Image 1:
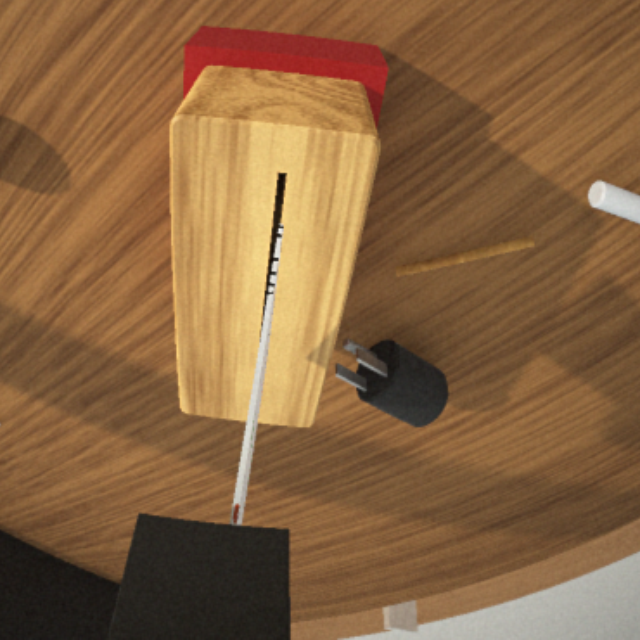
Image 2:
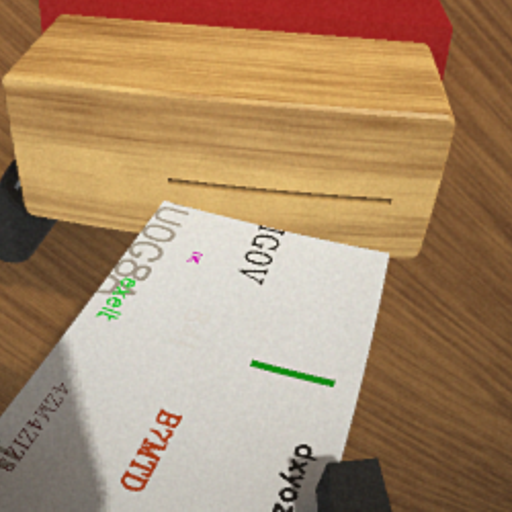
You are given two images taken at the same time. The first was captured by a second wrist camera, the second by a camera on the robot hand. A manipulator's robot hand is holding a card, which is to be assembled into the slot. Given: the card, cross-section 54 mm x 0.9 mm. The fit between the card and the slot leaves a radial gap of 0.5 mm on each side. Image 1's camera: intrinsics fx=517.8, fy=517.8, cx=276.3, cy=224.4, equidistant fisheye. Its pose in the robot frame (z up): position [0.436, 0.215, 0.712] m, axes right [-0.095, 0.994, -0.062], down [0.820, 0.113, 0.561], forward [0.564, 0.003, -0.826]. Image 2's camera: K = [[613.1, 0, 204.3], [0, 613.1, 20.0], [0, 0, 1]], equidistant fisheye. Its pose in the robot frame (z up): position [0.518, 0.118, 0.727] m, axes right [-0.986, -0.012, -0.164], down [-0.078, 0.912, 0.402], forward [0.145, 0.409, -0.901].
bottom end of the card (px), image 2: (273, 229)
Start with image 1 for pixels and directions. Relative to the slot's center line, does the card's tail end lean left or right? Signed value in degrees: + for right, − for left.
-3
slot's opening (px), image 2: (279, 193)
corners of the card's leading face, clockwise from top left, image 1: (279, 228), (283, 228), (267, 357), (264, 356)
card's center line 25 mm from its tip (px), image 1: (257, 400)
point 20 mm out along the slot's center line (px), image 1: (264, 326)
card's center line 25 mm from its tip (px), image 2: (238, 305)
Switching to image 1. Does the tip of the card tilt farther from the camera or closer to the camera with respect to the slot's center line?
closer
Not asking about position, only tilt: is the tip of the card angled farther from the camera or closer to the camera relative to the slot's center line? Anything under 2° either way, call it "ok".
closer
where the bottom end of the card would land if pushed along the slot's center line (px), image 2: (276, 196)
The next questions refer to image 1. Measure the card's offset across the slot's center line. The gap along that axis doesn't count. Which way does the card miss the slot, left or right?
right
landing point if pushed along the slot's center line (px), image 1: (275, 271)
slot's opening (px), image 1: (271, 269)
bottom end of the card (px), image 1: (272, 303)
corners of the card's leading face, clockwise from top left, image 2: (169, 201), (383, 251), (382, 254), (169, 204)
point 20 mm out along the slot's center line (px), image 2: (273, 251)
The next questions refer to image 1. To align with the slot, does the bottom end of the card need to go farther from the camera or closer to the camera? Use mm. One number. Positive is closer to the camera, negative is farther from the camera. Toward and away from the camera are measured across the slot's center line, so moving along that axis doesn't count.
1
